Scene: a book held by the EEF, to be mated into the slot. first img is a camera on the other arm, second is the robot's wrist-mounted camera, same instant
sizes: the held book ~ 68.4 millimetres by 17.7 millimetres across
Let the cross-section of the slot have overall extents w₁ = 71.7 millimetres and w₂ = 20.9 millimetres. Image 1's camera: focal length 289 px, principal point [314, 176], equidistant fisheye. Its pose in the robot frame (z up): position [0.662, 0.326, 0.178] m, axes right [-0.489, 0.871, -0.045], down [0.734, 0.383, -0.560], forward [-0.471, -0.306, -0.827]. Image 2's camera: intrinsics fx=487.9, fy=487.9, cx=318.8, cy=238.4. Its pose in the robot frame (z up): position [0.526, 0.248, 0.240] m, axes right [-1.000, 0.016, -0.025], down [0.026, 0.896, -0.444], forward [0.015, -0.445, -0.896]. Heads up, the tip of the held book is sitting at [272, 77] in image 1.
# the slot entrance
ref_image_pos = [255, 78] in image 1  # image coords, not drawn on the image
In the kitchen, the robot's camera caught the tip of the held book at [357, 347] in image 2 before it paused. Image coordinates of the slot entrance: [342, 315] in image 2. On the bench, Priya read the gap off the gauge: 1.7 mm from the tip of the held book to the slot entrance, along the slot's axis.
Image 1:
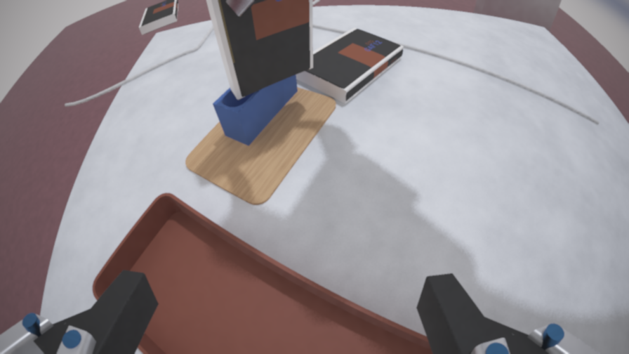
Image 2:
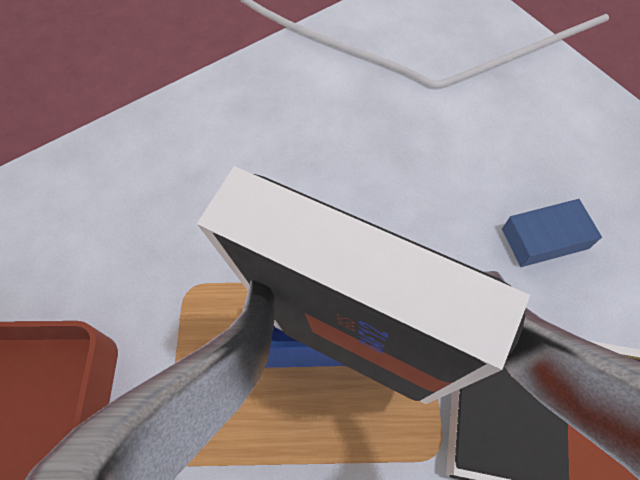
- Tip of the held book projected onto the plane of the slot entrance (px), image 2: [357, 348]
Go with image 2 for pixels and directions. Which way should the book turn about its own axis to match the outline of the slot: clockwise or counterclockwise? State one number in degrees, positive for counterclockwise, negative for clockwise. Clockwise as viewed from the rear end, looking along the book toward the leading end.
29
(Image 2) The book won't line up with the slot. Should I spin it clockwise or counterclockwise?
Spin it 29° counterclockwise.
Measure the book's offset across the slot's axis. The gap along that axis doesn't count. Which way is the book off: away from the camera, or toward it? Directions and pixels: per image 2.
toward
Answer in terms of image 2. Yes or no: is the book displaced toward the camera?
Yes
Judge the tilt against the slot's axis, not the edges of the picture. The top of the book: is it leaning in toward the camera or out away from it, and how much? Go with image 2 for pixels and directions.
In toward the camera, 5 degrees
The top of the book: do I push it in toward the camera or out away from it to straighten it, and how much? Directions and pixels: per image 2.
Out away from the camera, 5 degrees
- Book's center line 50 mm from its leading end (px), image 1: [265, 24]
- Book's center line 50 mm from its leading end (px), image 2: [357, 320]
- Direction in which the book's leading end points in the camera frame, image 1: [0.00, 0.49, 0.87]
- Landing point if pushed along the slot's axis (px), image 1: [273, 78]
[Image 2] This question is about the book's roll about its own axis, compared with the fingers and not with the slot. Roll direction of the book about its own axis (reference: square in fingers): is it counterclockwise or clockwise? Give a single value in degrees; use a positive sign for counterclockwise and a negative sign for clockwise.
-28
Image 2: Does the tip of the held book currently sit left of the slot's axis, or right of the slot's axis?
Right
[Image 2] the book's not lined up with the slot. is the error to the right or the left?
to the right
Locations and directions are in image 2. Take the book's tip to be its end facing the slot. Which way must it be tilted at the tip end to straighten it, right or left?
left
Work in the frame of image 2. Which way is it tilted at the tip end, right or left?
right
